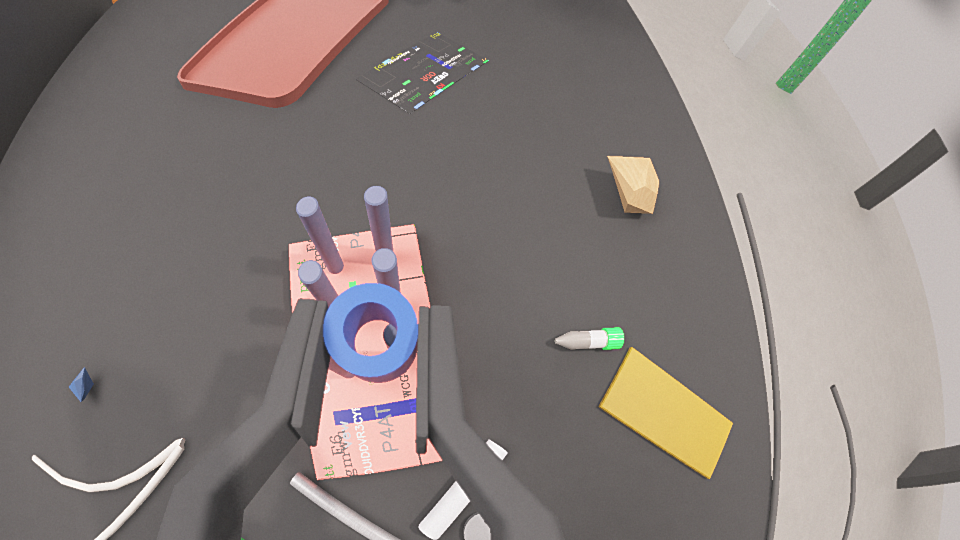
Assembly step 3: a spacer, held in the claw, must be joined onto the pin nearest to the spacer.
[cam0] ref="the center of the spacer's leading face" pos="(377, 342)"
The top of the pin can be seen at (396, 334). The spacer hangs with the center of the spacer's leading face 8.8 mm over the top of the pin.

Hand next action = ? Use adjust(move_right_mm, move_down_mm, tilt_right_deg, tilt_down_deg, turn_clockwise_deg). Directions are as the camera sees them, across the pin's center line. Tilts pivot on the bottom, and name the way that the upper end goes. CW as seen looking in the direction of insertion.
adjust(4.4, -4.4, 0, 0, 0)
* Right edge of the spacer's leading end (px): (418, 344)
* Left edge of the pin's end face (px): (384, 333)
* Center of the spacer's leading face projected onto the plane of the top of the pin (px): (380, 348)
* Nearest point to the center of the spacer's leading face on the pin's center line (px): (394, 328)
